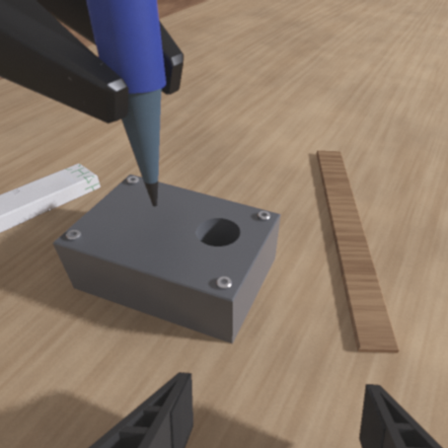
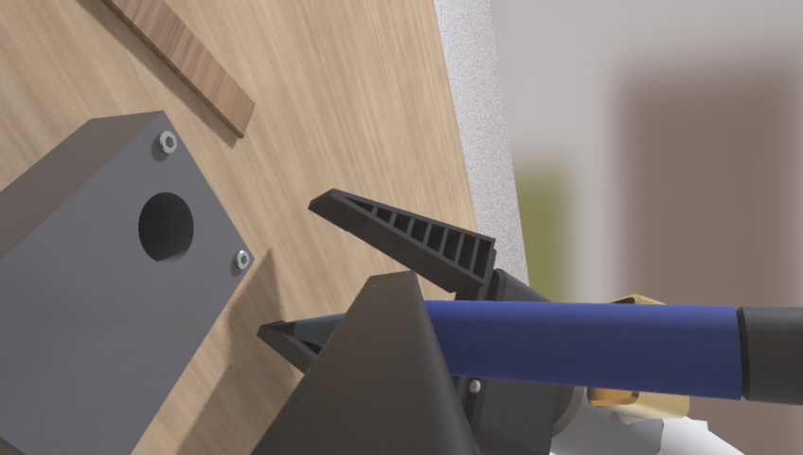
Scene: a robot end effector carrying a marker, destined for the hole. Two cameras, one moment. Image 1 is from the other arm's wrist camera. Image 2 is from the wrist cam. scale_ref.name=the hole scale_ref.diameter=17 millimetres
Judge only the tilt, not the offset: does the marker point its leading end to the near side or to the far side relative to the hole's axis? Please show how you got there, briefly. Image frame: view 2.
If it were straight, the marker would be seen about 55° from end-on
It's seen about 50° from end-on
Its tail end leans 55 - 50 = 5° to the near side, so its leading end points to the far side
=> far side
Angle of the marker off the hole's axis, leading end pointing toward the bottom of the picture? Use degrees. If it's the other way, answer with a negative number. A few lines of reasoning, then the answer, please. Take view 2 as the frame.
Leading end at (271, 327)
50 mm back along its center line: (475, 338)
If it were straight, that would be at (481, 343)
The difference has a component of 6.9 px toward the top of the picture
At about 5.21 px/mm, that's 6.9 / 5.21 = 1.3 mm
Its tail end leans asin(1.3 / 50) = 1° that way, so its leading end points toward the bottom of the picture
=> 1
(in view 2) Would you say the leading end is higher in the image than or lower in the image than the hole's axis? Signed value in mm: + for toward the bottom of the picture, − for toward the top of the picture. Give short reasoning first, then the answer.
Leading end at (271, 327), hole at (167, 227)
Gap along the axis ≈ 23.9 mm
Pushed straight in, it lands at (192, 321)
Its miss has a component of 93.2 px toward the bottom of the picture
Scale that way ≈ 4.13 px/mm
Offset = 93.2 / 4.13 = 22.6 mm
=> 22.6
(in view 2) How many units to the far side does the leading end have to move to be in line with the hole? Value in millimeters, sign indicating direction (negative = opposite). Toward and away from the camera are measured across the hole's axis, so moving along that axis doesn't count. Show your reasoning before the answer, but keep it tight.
View 2: leading end at (271, 327), hole at (167, 227)
View 1: leading end at (154, 205), hole at (218, 231)
Let g be the gap along the axis, d the offset away from view 2's camera, and s the offset downward in view 2
s ≈ 22.6 mm
In view 2 it looks 22.1 mm out along the axis: 0.7 g + 0.71 d - 0.08 s = 22.1
In view 1 it looks 8.2 mm out along the axis: 0.77 g - 0.61 d - 0.18 s = 8.2
Solving: g = 23.9 mm, d = 10.1 mm
=> -10.1
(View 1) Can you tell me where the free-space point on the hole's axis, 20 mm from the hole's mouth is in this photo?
(217, 186)
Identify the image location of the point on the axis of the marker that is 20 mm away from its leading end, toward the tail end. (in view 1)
(144, 138)
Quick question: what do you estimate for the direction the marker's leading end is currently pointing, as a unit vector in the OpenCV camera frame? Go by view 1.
[-0.04, 0.72, 0.70]
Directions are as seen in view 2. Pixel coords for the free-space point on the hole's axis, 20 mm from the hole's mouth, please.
(235, 227)
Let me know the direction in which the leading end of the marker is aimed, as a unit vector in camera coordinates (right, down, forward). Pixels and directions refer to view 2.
[-0.89, 0.04, 0.46]
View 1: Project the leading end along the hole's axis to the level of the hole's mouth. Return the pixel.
(165, 262)
